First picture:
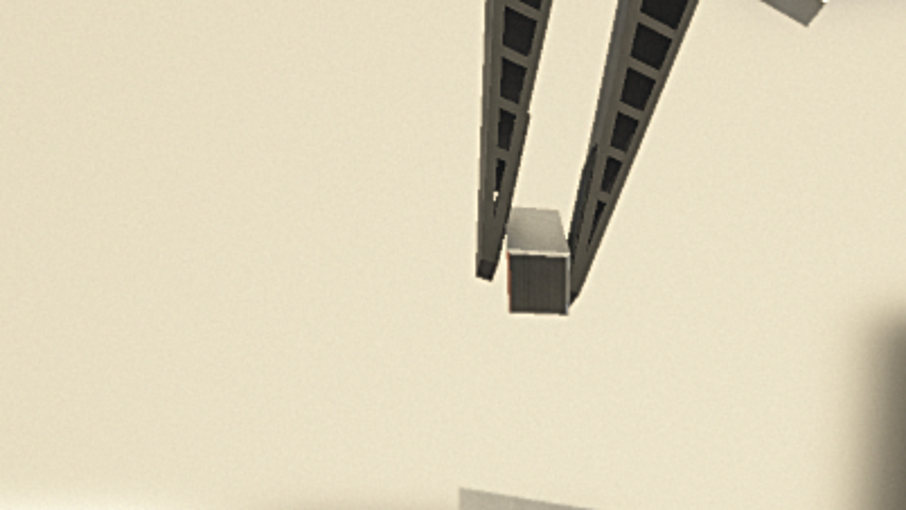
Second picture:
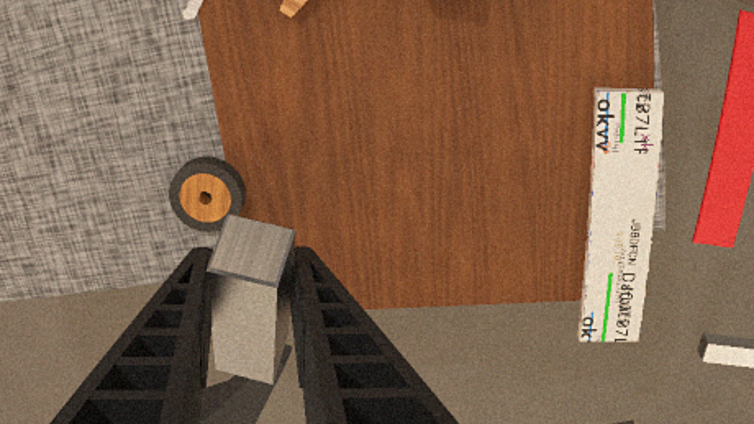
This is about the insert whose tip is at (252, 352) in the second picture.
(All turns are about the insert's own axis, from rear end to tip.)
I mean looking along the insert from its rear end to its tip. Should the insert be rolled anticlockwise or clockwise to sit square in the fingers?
anticlockwise

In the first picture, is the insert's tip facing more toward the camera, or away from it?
toward

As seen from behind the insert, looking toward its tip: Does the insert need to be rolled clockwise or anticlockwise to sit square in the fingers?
anticlockwise

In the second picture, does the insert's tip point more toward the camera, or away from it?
away
